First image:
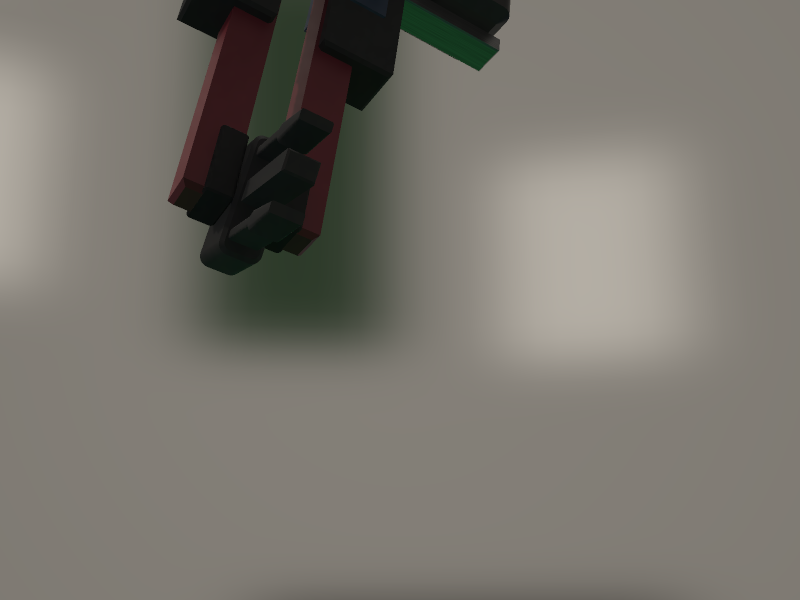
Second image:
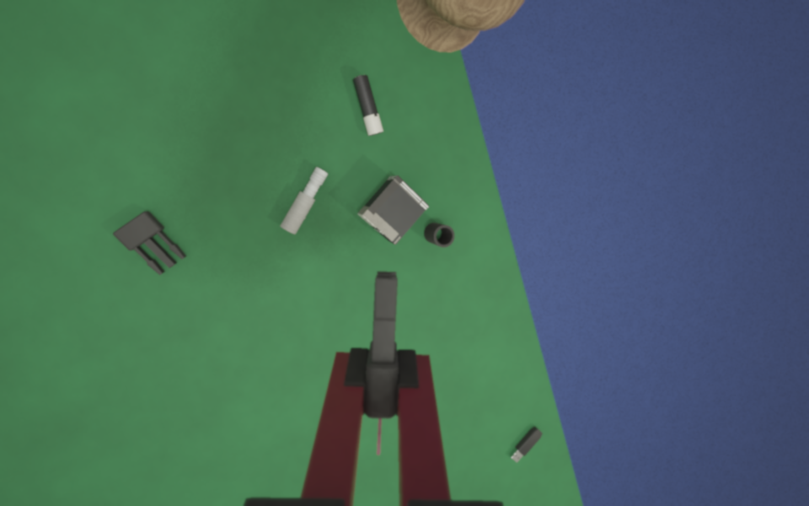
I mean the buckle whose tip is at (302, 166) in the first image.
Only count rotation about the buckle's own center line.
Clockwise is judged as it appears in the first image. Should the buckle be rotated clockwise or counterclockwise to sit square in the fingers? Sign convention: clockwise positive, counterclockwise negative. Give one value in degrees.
0
